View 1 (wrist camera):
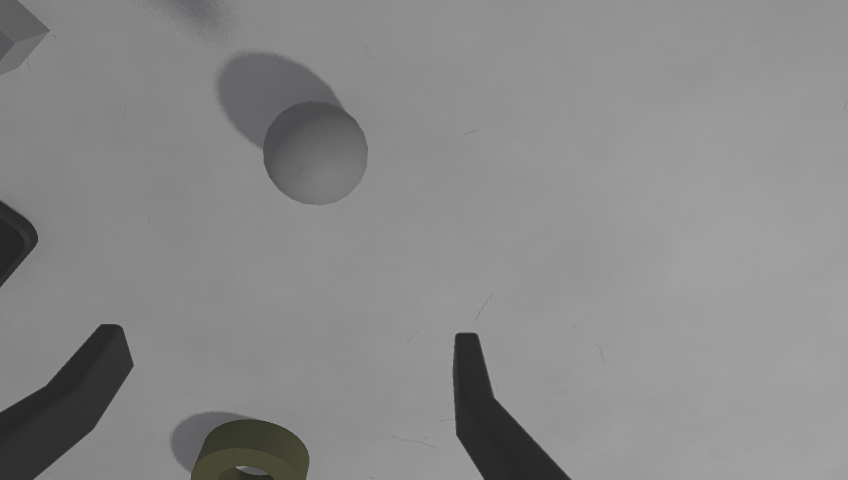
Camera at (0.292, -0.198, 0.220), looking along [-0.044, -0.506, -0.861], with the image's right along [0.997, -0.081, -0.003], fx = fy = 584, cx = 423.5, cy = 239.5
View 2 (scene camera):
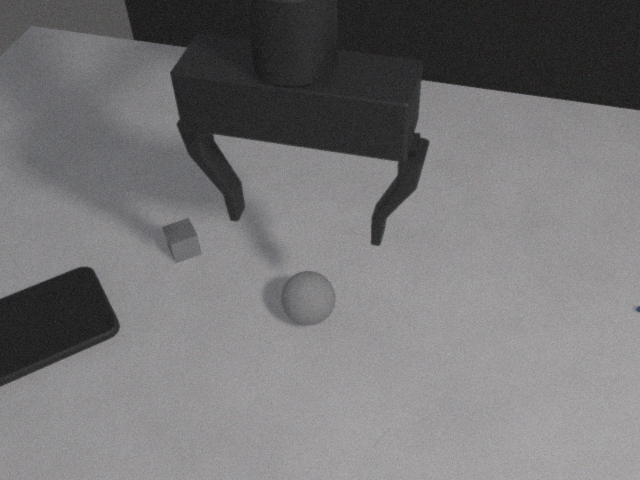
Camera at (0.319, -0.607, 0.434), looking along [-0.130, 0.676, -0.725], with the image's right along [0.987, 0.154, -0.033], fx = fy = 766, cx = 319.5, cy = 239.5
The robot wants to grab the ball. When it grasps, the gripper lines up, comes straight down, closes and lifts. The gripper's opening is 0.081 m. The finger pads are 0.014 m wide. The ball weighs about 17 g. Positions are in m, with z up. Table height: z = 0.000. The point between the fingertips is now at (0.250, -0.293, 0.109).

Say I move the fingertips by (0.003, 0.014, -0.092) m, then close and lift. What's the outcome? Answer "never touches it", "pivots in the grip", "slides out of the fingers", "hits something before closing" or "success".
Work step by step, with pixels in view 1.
Open fingertips: (231, 153) and (448, 159)
Their height above the table: 0.017 m
Way in: clear.
The fingers overlap it by 0.021 m from their tips.
Width at the pads: 0.037 m
Once gripped, the pads press on it head-on.
Weight: about 17 g
Center of mass: (316, 153), 0.002 m horizontally from the middle of where it's gripped
The pads can hold that.
Answer: success

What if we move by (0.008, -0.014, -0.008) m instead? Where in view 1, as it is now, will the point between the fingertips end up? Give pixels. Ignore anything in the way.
(336, 369)

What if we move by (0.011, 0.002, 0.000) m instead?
(332, 341)

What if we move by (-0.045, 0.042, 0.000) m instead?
(50, 215)

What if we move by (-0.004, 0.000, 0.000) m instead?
(273, 351)

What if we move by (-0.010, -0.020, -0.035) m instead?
(294, 326)

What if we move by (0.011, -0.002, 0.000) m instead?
(336, 355)

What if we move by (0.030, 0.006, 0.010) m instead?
(407, 355)

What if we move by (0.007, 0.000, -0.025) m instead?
(332, 291)
